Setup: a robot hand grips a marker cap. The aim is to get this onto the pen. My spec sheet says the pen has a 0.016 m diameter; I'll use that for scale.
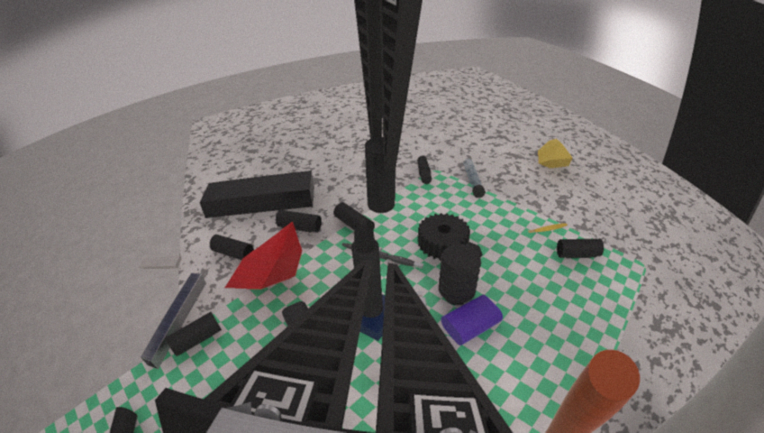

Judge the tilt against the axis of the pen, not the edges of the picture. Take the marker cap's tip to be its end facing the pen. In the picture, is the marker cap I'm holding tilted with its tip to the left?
Yes
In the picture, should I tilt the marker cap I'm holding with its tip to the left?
No
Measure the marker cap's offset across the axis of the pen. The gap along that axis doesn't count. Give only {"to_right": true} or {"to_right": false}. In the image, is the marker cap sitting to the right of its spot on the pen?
{"to_right": true}
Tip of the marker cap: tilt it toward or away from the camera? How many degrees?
Toward, 7°
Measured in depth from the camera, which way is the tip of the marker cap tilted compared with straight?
Away from the camera
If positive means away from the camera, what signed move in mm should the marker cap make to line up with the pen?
-11.7 mm
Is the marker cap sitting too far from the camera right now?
Yes
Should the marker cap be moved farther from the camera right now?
No
